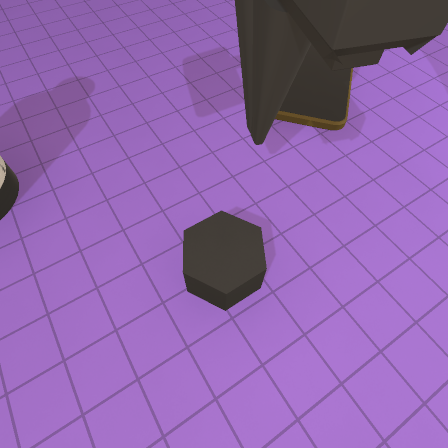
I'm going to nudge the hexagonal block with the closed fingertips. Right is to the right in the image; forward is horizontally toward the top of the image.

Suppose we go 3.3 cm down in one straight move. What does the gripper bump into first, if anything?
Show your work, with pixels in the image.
Path of the gripper's tip: (254, 135) to (249, 175)
Height above the table: 4.1 cm to 0.8 cm
Nothing is in the way.
Answer: Nothing
